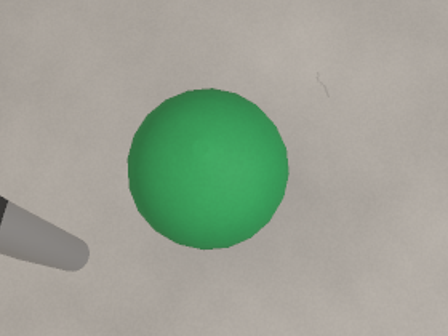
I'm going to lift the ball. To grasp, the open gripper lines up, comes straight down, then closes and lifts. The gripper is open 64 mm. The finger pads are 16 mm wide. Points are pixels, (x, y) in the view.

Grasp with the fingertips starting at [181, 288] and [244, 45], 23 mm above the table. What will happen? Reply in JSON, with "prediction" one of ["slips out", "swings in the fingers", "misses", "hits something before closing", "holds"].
{"prediction": "holds"}
